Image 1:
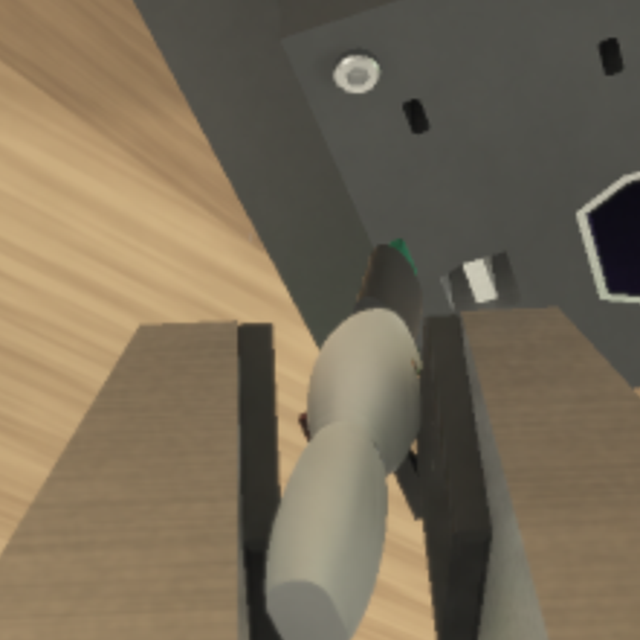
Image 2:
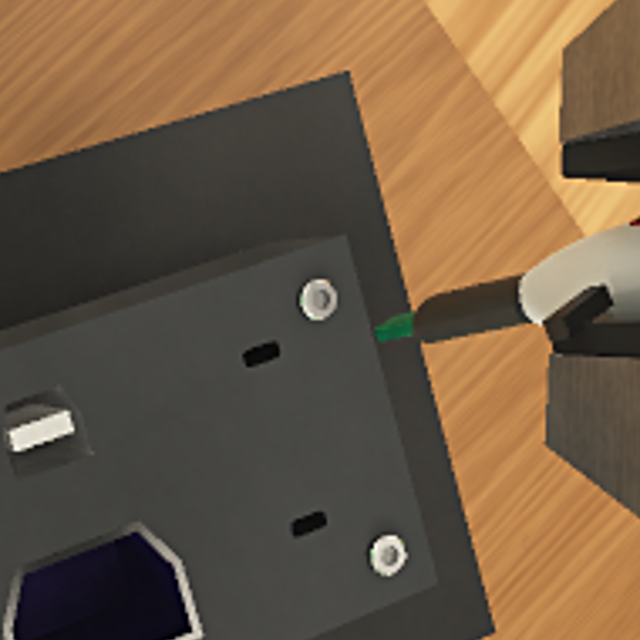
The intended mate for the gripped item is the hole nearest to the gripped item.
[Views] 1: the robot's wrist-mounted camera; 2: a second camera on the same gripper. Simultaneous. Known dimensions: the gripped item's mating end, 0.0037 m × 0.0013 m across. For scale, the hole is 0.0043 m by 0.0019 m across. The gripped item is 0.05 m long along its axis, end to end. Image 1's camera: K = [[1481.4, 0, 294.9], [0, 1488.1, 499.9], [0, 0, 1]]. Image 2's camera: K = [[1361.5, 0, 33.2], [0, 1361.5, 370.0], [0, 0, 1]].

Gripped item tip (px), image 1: [403, 257]
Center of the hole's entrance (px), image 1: [416, 116]
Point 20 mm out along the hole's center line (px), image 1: [434, 267]
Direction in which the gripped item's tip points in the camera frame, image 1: [0.17, -0.55, 0.82]
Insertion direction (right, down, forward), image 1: [-0.03, -0.81, 0.59]
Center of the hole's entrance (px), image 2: [261, 354]
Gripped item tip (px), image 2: [386, 328]
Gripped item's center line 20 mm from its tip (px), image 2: [595, 282]
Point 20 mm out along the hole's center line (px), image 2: [366, 360]
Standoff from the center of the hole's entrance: 20 mm
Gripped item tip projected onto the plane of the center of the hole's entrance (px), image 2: [277, 327]
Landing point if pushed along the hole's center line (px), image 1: [387, 103]

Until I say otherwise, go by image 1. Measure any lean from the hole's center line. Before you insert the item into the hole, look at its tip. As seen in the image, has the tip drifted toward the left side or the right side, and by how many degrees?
The right side, 9 degrees

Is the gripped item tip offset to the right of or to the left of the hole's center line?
Left

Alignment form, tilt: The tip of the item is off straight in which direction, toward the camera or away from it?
The tip is off straight by 21° away from the camera.

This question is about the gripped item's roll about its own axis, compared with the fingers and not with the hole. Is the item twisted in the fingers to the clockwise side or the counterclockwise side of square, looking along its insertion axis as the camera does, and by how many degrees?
the counterclockwise side, 22 degrees

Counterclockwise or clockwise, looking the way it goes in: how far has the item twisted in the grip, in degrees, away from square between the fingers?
counterclockwise, 22 degrees

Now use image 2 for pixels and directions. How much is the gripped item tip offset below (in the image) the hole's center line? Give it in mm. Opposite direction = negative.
-3

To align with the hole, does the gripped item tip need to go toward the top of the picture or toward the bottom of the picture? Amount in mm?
Down, 3 mm

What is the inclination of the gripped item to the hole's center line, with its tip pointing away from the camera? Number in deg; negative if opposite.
-20

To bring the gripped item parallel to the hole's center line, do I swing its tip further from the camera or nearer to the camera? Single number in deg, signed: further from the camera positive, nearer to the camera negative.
+20
